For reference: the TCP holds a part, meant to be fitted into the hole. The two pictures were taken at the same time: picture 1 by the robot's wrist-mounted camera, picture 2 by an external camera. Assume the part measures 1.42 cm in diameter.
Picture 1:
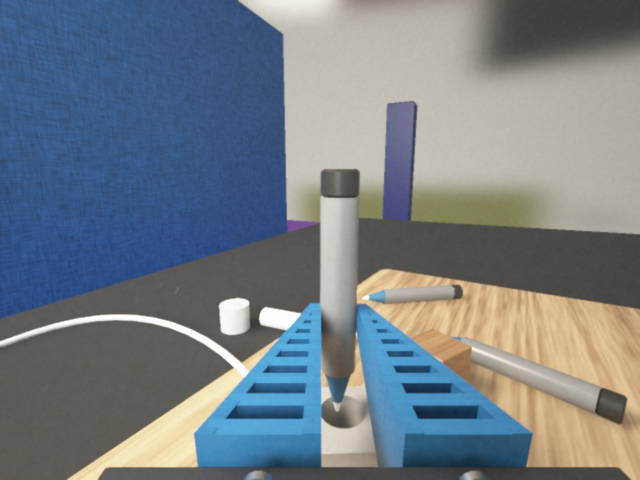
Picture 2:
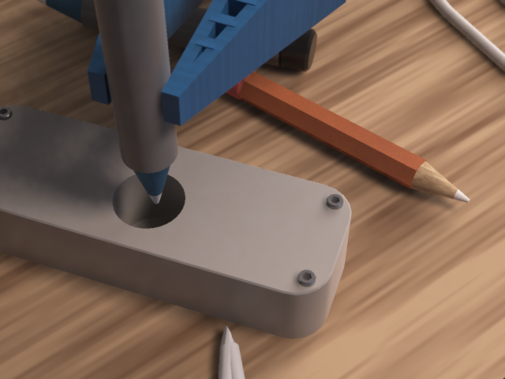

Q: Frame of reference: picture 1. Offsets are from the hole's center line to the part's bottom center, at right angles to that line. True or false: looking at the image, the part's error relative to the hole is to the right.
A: False
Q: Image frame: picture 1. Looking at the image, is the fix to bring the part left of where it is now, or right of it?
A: The fix is to bring it right.
